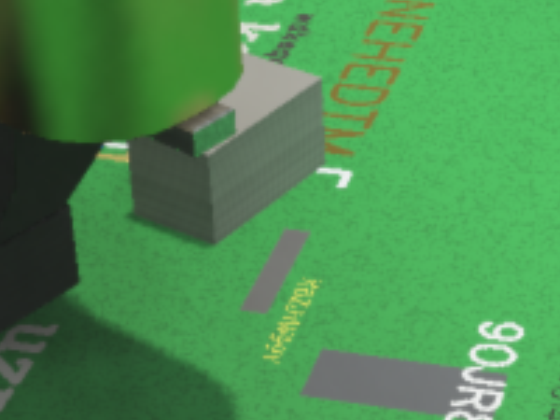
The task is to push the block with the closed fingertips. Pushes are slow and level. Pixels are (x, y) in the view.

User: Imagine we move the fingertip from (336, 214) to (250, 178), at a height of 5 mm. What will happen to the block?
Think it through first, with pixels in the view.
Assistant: In the view, it goes mostly left.
The center of mass is at (228, 145). Projected to the push's height, it's at (230, 170).
The push's line passes through the center of mass.
Pushing left, through the center of mass, slides it with almost no turn.
Answer: It slides along with almost no turn.
